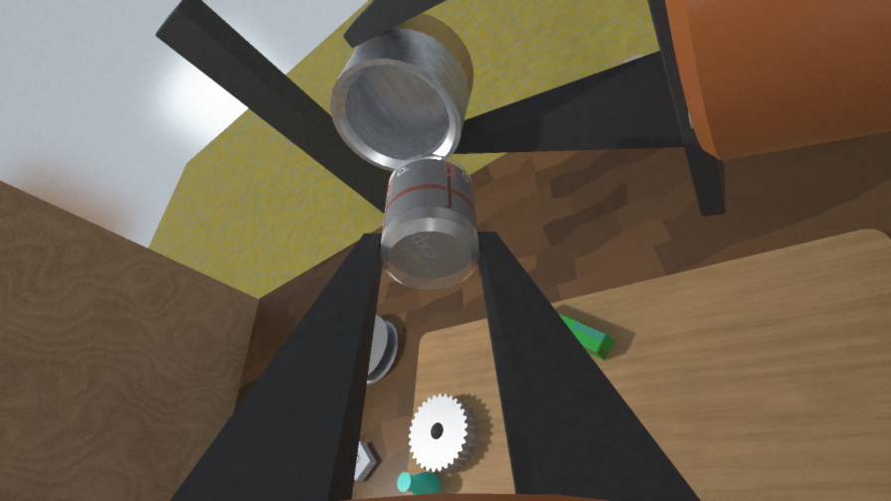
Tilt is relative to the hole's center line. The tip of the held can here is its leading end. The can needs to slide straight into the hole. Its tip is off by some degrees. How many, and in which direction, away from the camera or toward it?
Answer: 11 degrees, away from the camera.
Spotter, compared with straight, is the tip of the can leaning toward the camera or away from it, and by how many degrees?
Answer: Away from the camera, 11°
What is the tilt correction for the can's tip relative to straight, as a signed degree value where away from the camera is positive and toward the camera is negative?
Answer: -11°
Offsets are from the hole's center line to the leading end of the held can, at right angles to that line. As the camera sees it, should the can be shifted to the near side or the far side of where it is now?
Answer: the near side
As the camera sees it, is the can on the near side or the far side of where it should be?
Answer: the far side
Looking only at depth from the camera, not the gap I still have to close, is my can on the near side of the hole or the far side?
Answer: It's on the far side.
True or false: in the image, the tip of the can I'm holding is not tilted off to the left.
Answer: False
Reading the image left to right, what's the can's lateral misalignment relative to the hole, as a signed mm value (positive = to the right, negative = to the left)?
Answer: +15 mm
